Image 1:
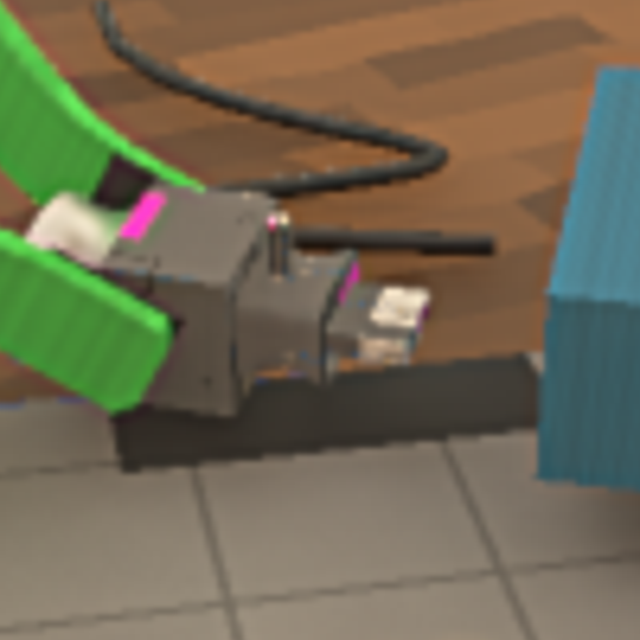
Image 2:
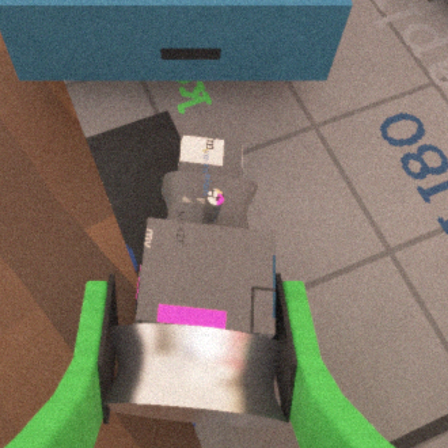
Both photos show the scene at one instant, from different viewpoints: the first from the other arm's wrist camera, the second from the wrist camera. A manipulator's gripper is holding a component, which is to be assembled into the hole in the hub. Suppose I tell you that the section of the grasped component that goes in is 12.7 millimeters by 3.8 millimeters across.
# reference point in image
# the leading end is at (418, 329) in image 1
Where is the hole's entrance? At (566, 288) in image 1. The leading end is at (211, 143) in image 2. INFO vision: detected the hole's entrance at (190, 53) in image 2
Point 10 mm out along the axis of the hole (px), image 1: (490, 281)
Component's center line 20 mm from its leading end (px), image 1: (272, 308)
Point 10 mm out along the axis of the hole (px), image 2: (191, 92)
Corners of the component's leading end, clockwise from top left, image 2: (183, 135), (242, 142), (239, 150), (182, 143)
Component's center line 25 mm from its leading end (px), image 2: (203, 259)
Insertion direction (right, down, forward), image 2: [0.00, -0.86, 0.51]
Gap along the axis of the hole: 18.8 mm
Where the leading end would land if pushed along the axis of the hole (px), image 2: (209, 69)
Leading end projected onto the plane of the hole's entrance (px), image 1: (560, 342)
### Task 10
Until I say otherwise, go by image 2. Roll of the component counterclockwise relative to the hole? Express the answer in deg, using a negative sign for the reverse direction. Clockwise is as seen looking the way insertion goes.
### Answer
-5
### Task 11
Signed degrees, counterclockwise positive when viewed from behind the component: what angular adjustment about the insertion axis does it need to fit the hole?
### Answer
+5
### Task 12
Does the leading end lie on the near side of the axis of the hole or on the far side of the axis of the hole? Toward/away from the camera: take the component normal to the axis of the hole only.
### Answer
Far side
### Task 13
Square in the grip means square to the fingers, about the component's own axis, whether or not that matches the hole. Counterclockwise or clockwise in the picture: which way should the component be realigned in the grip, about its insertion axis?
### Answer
counterclockwise
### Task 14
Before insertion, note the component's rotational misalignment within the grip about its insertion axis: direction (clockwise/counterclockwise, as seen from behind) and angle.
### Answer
Clockwise, 5°
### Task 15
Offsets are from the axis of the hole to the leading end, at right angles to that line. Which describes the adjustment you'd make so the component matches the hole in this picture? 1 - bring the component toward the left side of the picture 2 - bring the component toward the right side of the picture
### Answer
1
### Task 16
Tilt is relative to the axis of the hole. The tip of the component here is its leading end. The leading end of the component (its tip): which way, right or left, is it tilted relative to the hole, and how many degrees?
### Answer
Right, 5°
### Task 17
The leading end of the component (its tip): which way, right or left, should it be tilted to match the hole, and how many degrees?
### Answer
Left, 5°
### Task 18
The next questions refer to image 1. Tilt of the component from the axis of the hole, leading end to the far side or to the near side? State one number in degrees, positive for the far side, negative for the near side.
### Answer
-4
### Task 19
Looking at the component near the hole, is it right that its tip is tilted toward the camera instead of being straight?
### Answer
Yes
